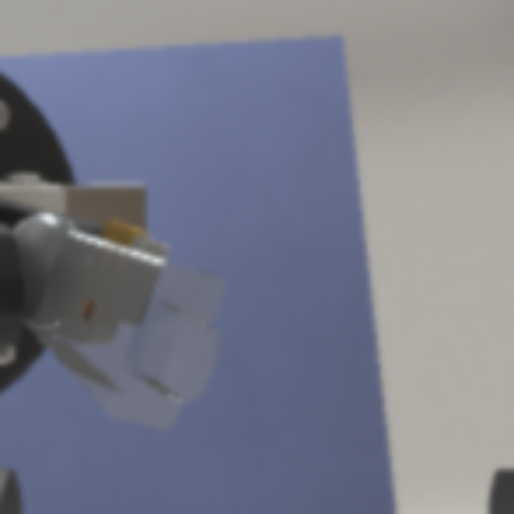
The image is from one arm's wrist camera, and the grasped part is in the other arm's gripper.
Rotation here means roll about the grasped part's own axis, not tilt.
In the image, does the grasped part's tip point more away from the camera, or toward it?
Toward
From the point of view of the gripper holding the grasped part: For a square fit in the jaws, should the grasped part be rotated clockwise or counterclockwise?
Clockwise
